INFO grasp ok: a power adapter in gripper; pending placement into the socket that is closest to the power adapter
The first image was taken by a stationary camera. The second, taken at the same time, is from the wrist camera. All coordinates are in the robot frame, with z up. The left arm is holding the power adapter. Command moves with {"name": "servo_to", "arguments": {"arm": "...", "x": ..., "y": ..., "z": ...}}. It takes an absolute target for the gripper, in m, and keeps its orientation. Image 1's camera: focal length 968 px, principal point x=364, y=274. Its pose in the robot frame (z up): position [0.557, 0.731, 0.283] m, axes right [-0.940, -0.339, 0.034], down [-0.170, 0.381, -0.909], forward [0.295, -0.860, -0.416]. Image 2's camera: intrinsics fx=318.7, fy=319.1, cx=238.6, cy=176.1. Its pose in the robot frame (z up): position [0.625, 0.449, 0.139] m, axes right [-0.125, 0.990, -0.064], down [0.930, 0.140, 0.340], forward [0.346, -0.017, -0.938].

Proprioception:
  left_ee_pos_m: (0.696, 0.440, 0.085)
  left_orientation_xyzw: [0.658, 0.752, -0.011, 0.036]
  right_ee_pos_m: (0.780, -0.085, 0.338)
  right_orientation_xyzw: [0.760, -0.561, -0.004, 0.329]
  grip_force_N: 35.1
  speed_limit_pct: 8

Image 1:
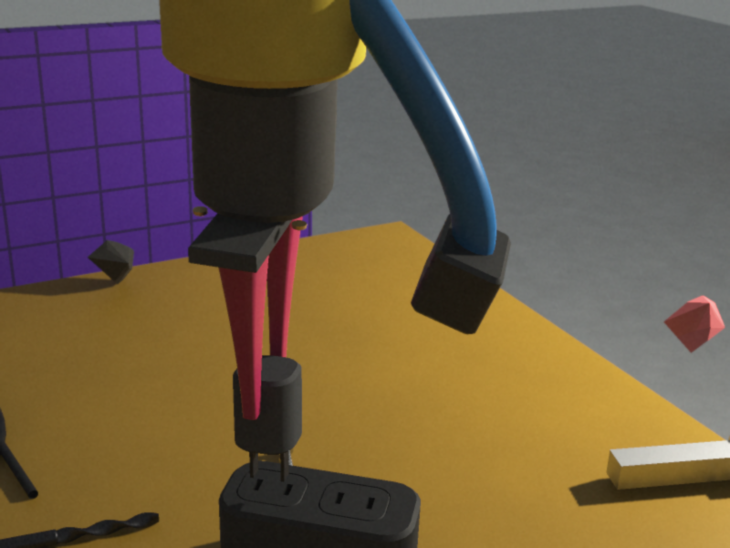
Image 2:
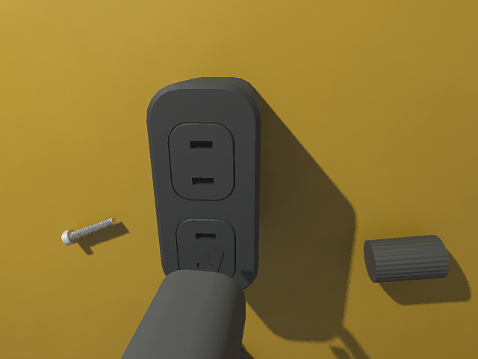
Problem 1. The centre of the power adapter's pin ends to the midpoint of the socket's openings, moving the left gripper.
{"name": "servo_to", "arguments": {"arm": "left", "x": 0.697, "y": 0.435, "z": 0.076}}
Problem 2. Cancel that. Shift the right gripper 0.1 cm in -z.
{"name": "servo_to", "arguments": {"arm": "right", "x": 0.780, "y": -0.085, "z": 0.337}}
